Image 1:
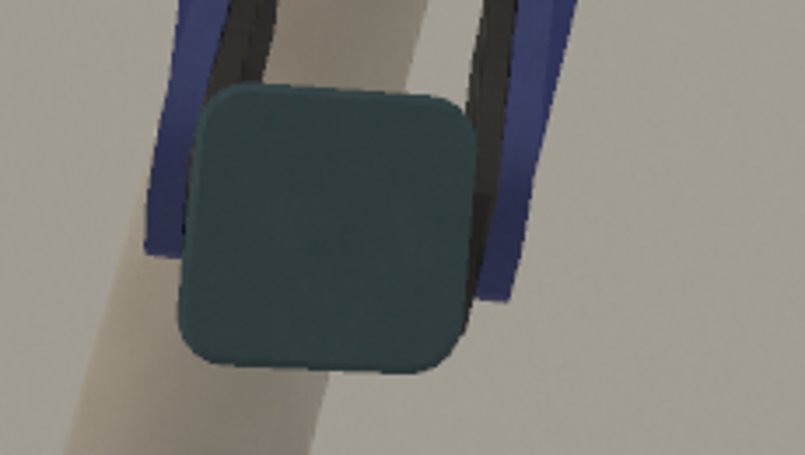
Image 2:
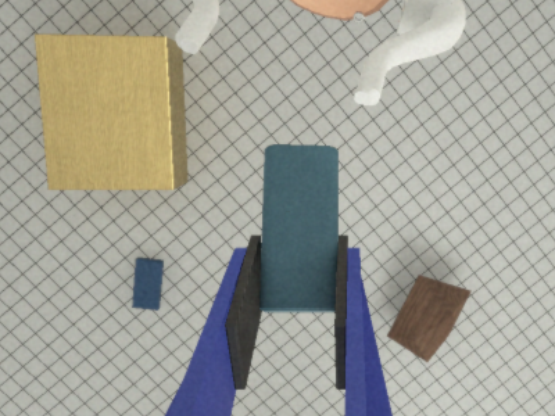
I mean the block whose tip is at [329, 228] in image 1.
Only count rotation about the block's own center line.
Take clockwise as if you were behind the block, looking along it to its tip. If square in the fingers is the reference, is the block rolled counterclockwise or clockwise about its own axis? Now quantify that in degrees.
4 degrees clockwise

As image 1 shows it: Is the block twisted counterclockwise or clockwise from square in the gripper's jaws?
Counterclockwise

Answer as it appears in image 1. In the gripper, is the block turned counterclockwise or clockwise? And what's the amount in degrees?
4 degrees counterclockwise

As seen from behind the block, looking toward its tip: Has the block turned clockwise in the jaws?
Yes
